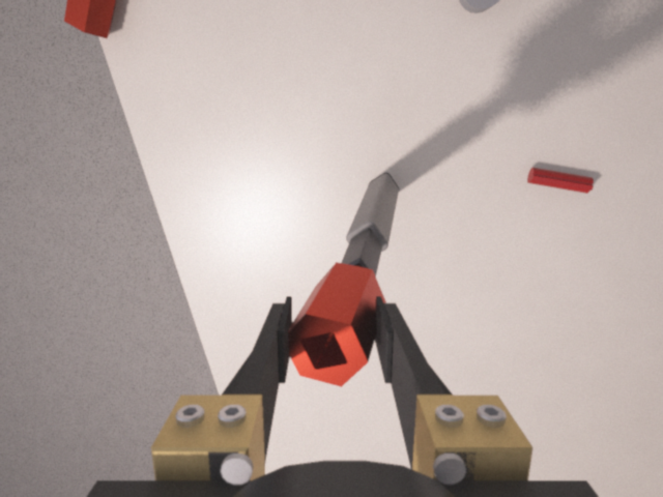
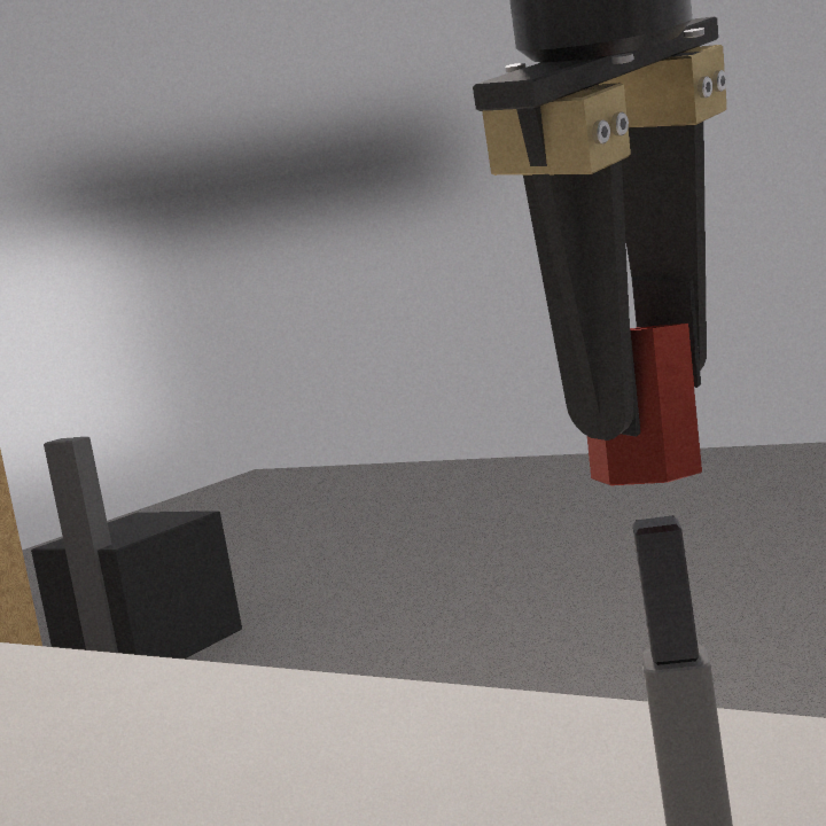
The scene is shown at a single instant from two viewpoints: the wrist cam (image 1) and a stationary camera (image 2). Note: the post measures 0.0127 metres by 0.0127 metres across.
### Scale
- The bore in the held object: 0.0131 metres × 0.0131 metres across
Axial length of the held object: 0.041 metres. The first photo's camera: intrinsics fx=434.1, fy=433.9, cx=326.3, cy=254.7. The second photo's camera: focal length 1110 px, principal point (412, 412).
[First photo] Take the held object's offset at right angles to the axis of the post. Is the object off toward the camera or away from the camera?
away from the camera
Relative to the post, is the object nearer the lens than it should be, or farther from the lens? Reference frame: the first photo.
Farther
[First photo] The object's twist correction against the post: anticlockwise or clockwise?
The twist correction is anticlockwise.
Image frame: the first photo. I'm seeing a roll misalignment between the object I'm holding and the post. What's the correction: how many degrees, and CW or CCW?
12° CCW
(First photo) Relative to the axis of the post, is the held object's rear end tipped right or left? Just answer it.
Left
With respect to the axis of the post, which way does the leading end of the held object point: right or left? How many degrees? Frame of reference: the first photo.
Right, 4°
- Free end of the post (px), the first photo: (356, 276)
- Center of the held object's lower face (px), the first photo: (350, 293)
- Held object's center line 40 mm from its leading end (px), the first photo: (324, 350)
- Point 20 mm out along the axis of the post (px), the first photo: (349, 298)
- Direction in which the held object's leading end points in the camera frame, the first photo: [0.27, -0.40, 0.87]
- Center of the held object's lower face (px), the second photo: (645, 476)
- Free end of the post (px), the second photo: (655, 521)
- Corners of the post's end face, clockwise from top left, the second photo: (635, 519), (673, 515), (677, 524), (637, 529)
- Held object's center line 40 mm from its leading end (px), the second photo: (631, 332)
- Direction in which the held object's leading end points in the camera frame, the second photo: [0.11, 0.99, 0.08]
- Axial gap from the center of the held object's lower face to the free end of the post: 0.0129 m
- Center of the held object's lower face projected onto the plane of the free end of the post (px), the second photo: (652, 521)
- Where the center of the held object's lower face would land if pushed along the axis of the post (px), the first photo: (354, 279)
